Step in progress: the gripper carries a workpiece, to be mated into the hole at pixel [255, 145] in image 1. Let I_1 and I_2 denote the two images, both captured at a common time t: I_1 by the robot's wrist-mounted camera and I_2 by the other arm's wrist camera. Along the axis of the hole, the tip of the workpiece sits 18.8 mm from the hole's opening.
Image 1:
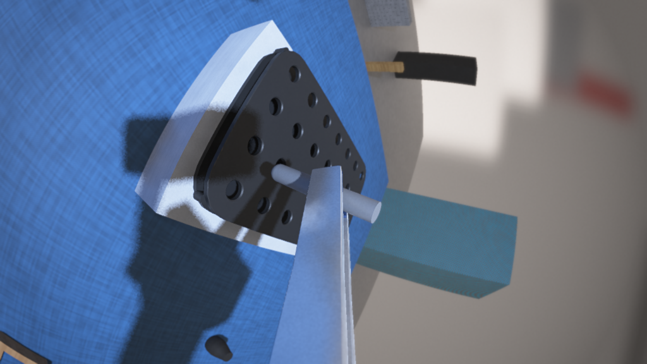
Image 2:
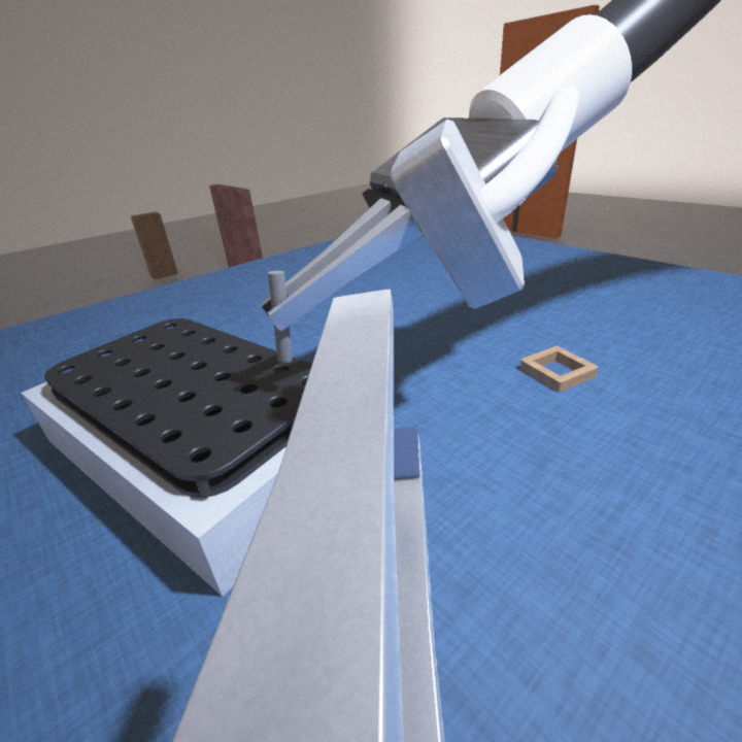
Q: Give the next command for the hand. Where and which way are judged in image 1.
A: Swing the workpiece's rear end 7.0 degrees up in the image, pivoting on its leading end. Move the workpiece 10.2 mm up in the image and 3.0 mm away from the camera. Then slide it straight in.
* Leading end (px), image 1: (273, 170)
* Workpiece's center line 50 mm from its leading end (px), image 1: (372, 211)
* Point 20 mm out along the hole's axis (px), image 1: (284, 150)
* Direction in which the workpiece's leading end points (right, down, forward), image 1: [-0.82, -0.31, 0.49]
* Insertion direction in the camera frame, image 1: [-0.85, -0.19, 0.48]
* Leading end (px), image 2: (285, 364)
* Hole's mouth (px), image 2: (278, 401)
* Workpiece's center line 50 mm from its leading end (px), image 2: (276, 275)
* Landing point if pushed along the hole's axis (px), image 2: (290, 392)
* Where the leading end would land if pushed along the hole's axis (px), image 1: (247, 164)
